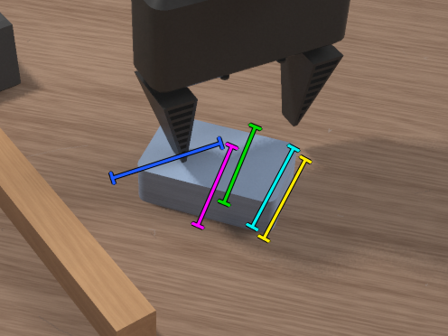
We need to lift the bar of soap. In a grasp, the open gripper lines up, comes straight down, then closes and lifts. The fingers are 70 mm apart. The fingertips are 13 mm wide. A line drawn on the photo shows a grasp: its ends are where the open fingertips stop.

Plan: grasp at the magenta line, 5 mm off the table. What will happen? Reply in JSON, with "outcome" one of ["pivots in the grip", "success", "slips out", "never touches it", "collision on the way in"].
{"outcome": "success"}
